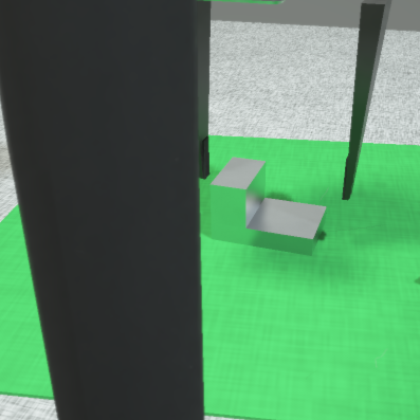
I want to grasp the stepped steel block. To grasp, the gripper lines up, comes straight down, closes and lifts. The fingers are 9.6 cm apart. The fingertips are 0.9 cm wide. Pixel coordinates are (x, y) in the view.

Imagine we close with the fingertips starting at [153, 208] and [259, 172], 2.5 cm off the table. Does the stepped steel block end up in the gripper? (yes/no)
no
